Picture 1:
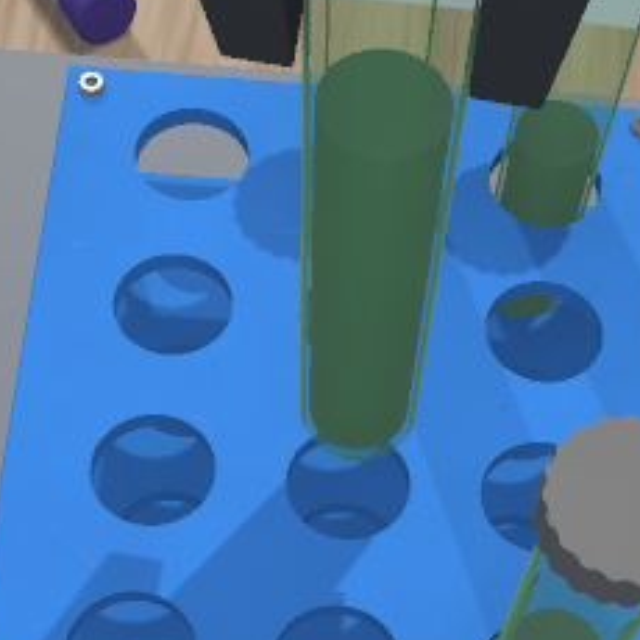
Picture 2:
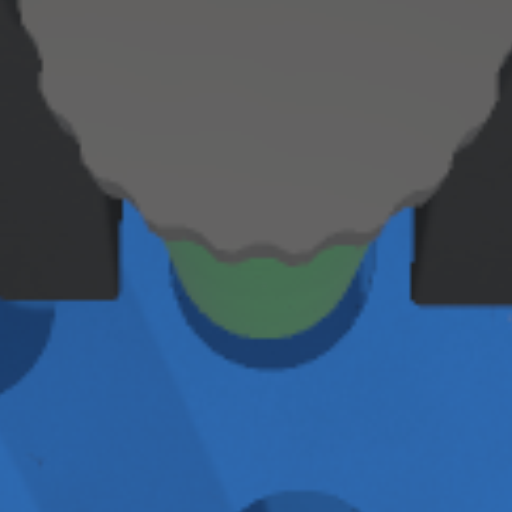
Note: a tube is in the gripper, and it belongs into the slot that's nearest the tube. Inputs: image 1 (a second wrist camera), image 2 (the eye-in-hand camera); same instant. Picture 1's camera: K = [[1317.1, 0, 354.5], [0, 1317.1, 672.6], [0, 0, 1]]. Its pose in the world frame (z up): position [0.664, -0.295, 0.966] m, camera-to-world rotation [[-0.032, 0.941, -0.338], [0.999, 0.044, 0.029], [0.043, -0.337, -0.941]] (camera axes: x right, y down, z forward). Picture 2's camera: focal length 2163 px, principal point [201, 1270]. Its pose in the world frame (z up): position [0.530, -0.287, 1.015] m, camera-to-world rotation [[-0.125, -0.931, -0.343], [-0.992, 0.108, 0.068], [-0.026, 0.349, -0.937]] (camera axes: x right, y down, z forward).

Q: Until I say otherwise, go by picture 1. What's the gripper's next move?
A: It's lined up and straight, so slide it straight in.
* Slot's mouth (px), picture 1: [348, 483]
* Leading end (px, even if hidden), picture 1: [357, 411]
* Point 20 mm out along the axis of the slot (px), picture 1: [352, 426]
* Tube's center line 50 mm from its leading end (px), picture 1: [375, 206]
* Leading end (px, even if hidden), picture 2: [266, 236]
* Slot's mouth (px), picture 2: [271, 259]
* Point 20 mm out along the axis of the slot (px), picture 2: [272, 241]
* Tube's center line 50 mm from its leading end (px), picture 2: [267, 172]
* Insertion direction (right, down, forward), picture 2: [0.03, -0.35, 0.94]
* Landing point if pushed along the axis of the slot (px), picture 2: [265, 258]
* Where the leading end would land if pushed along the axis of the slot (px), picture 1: [351, 483]
